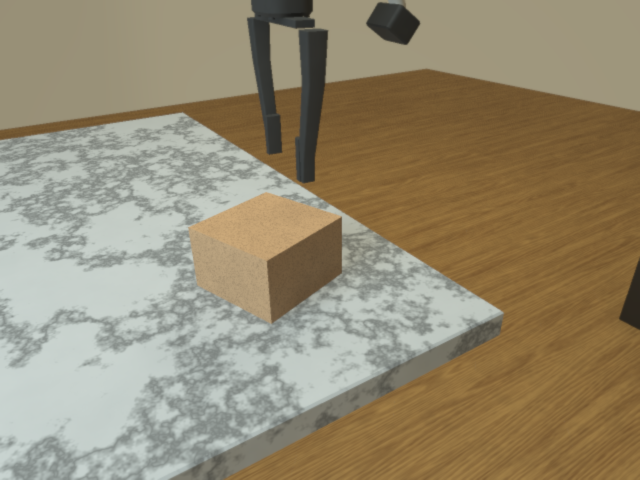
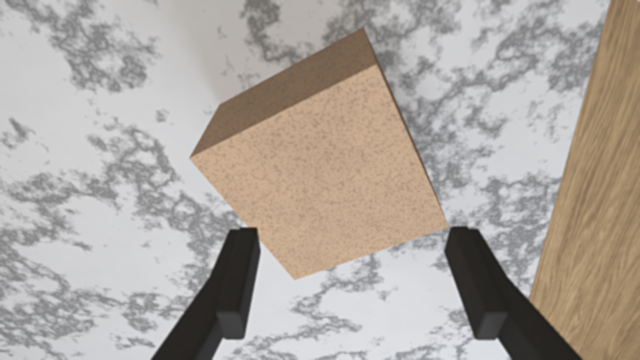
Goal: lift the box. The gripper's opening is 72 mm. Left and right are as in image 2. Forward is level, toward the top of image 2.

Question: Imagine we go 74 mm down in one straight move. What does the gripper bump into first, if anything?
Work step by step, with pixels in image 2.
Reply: Path of the gripper's tip: (352, 239) to (344, 143)
Height above the table: 124 mm to 50 mm
After 58 mm, a finger hits the box at (264, 169).
Answer: The box
